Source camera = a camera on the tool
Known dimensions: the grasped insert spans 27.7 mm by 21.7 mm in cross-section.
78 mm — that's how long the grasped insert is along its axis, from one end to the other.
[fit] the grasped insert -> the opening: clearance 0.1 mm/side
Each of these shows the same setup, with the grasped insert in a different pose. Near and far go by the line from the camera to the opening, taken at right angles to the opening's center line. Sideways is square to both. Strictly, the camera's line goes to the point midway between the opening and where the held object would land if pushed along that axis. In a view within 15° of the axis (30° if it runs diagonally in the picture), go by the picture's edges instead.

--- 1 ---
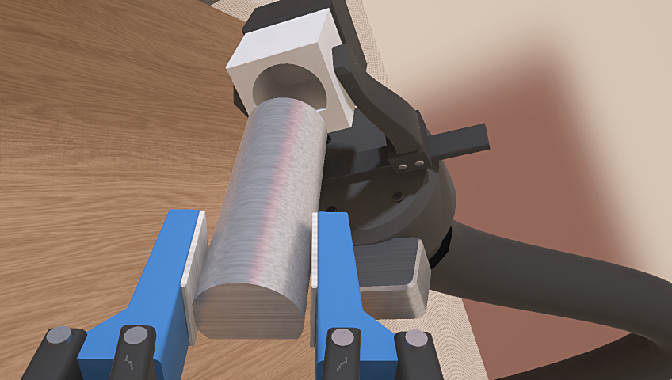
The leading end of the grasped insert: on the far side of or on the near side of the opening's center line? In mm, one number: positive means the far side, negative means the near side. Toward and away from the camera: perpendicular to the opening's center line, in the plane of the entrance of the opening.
+0.2

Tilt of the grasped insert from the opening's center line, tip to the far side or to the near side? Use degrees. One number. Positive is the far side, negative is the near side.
-3

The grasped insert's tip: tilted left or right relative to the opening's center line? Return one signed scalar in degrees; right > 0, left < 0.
-4
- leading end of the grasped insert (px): (286, 132)
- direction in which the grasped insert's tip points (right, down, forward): [0.06, -0.66, 0.75]
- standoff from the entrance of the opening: 21.5 mm

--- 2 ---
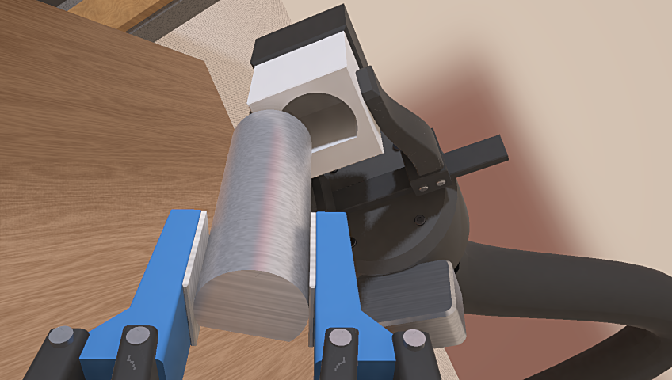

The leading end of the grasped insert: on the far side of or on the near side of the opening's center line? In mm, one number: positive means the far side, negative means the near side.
+6.7

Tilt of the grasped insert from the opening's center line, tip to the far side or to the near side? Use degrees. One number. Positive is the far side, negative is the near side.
0

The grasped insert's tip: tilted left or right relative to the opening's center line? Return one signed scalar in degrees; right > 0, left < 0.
0
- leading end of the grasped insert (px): (271, 145)
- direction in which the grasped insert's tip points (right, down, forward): [-0.02, -0.57, 0.82]
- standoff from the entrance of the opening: 1.7 mm

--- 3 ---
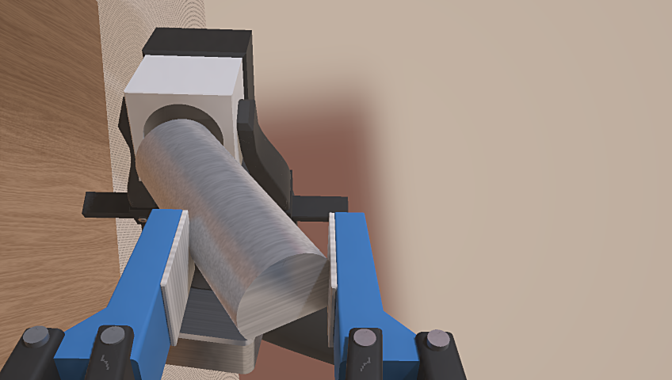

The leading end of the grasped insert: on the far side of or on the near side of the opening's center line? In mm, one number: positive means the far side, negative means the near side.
+0.1

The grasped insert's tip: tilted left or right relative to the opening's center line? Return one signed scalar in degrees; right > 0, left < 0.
-28
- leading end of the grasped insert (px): (176, 157)
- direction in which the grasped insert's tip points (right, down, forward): [-0.53, -0.49, 0.69]
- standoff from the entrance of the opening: 11.5 mm

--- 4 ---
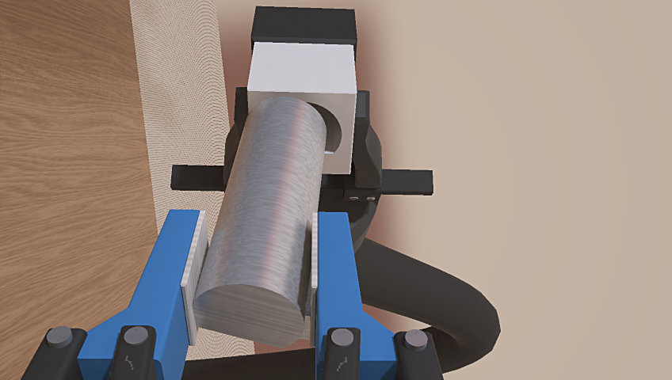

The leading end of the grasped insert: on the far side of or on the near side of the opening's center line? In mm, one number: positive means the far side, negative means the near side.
-3.5

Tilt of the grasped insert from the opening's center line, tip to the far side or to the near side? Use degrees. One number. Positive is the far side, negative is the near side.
0

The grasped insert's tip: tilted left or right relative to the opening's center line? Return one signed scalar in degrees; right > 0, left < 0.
+4
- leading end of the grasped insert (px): (286, 130)
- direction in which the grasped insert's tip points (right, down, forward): [0.06, -0.66, 0.74]
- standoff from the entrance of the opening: 2.7 mm

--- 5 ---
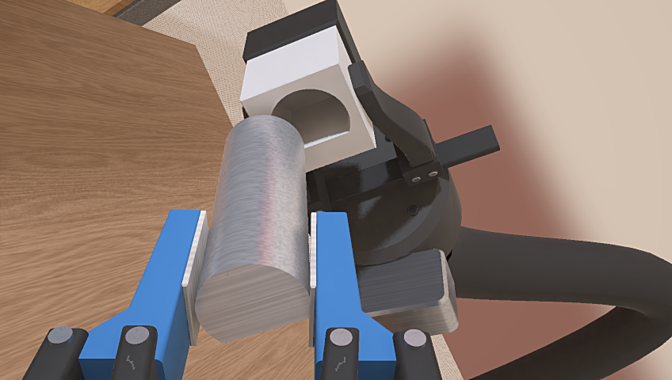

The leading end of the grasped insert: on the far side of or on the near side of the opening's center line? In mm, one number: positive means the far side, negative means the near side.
+9.1

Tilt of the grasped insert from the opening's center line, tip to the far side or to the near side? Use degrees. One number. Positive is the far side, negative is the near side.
+4

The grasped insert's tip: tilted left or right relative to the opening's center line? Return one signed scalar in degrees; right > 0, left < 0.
-1
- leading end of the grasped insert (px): (264, 150)
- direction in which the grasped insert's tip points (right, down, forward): [-0.06, -0.54, 0.84]
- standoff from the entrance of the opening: 4.1 mm

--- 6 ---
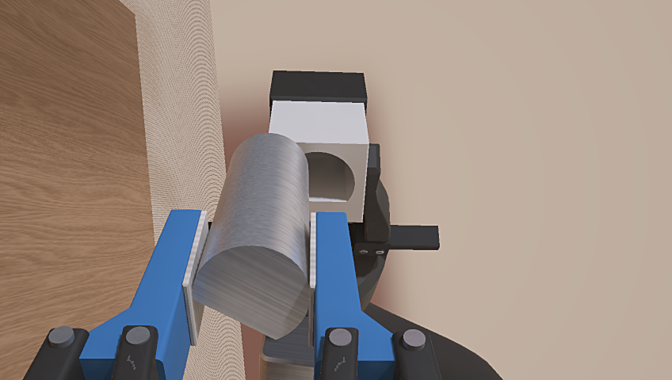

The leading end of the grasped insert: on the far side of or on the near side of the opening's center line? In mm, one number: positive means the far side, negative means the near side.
-8.5

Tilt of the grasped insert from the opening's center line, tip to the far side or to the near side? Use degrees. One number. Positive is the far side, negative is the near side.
+11

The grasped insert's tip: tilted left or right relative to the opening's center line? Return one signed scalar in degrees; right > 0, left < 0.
0
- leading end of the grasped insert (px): (269, 169)
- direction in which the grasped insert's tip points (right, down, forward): [-0.05, -0.41, 0.91]
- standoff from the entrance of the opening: 5.4 mm

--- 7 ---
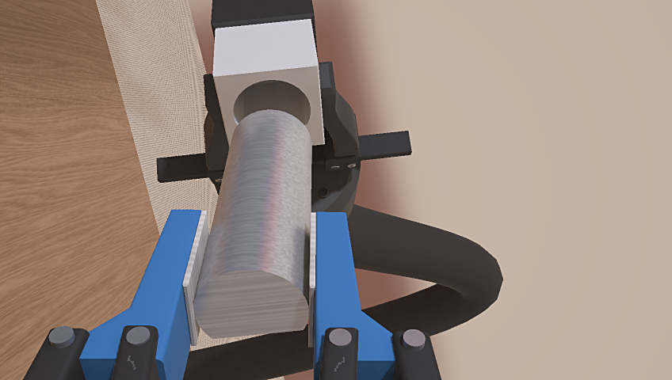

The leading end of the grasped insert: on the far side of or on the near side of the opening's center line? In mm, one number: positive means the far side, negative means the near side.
+2.7

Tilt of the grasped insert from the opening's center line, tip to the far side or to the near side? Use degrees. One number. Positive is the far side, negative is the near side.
+9

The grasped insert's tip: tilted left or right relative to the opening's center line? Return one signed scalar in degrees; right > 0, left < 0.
+5
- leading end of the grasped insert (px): (271, 145)
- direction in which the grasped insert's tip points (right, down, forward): [-0.02, -0.57, 0.82]
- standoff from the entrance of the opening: 15.1 mm
